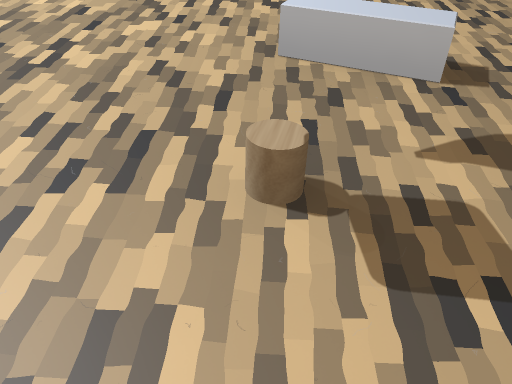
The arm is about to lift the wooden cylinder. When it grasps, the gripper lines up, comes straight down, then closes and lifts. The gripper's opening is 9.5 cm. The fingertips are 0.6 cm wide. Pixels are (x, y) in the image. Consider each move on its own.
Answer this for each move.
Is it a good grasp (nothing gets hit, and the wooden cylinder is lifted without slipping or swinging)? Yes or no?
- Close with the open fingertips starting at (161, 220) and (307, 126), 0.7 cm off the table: No
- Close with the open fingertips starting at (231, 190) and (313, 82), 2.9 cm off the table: No
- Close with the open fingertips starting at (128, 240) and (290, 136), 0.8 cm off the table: No
